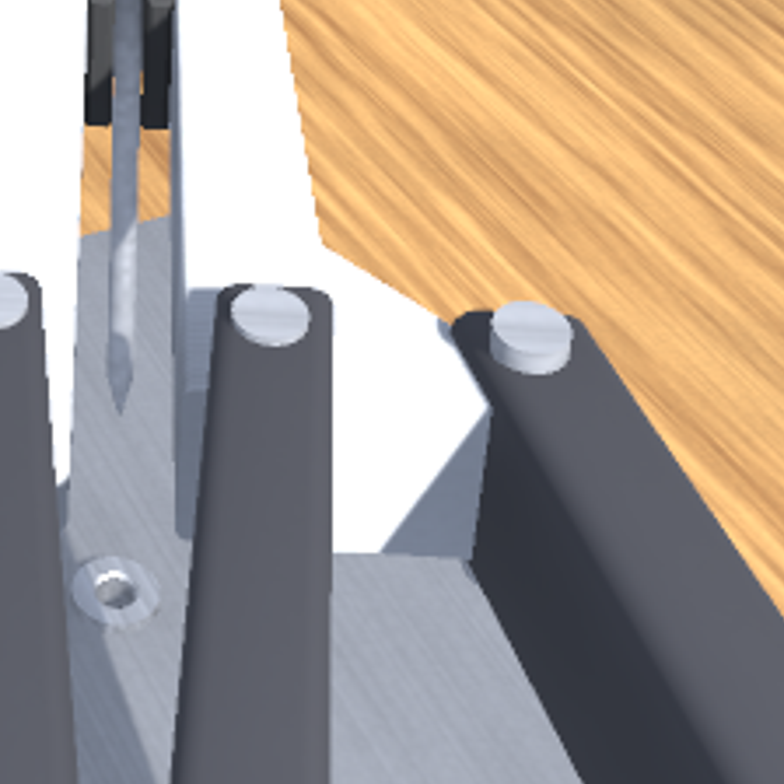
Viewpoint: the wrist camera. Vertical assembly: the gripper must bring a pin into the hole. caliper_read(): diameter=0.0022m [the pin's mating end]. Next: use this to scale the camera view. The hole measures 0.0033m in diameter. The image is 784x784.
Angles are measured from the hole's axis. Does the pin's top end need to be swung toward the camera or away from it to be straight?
The top end needs to be swung toward the camera.
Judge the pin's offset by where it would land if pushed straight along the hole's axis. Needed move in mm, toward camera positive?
3.0 mm
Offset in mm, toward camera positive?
-3.0 mm
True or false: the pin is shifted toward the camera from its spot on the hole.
False
